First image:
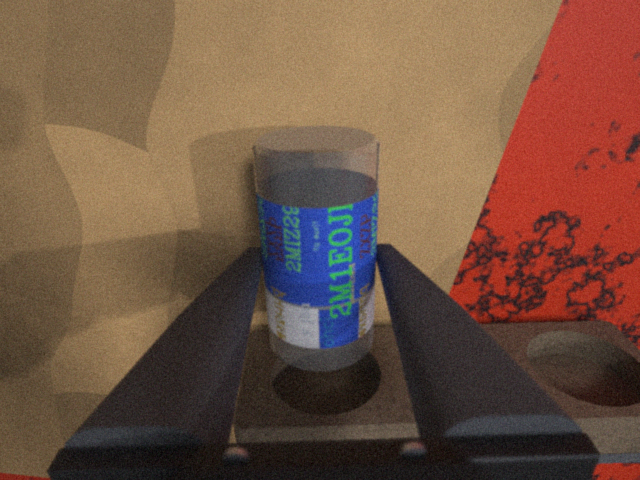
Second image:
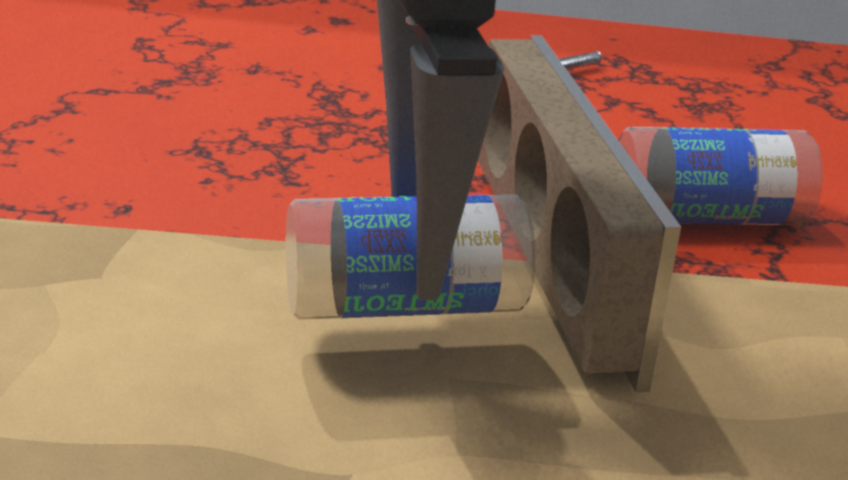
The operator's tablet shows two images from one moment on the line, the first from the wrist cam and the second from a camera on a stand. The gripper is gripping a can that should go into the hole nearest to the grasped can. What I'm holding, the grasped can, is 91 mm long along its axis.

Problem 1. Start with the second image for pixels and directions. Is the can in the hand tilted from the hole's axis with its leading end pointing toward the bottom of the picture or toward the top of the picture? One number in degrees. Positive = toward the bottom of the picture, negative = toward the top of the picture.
0
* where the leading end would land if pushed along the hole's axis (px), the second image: (570, 251)
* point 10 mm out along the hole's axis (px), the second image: (545, 252)
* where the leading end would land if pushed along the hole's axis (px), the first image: (322, 373)
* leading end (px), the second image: (520, 252)
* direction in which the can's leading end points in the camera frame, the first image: [0.02, 0.90, 0.44]
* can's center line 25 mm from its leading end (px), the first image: (320, 292)
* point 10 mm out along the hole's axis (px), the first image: (325, 355)
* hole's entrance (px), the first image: (325, 372)
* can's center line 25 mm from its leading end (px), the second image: (459, 254)
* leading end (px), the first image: (321, 338)

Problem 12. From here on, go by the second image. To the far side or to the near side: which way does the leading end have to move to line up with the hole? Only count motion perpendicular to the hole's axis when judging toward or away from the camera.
far side

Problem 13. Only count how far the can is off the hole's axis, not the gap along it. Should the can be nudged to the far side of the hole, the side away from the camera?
Yes
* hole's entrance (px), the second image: (569, 251)
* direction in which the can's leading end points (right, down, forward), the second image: [0.98, -0.03, 0.20]
